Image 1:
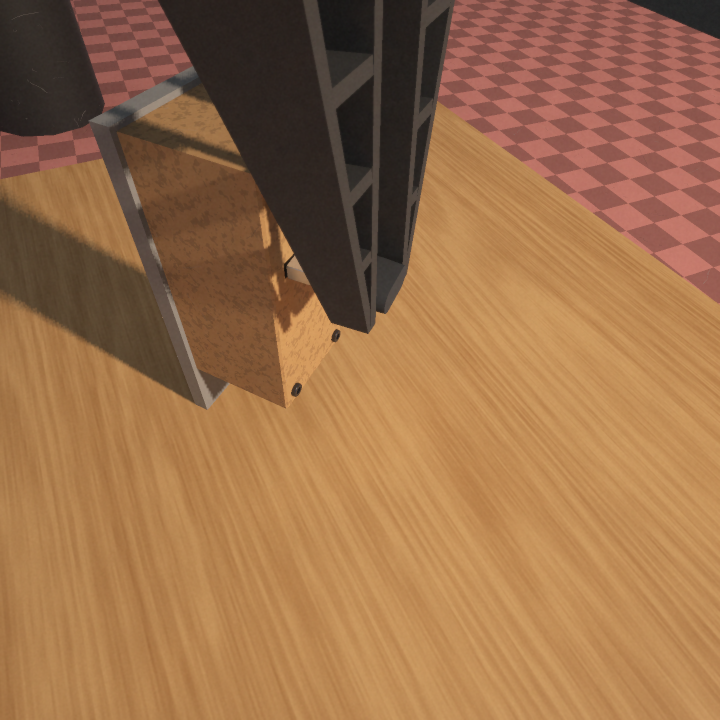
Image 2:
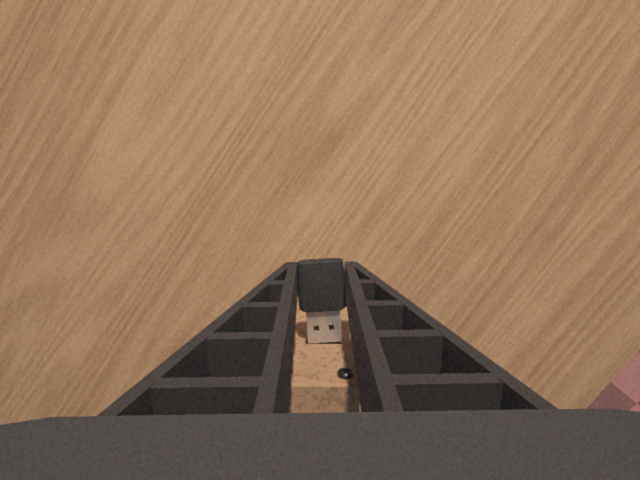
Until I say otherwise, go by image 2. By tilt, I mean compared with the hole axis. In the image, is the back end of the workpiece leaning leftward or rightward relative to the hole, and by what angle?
Leftward, 3°
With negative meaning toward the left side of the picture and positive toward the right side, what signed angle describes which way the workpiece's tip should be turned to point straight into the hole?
-3°
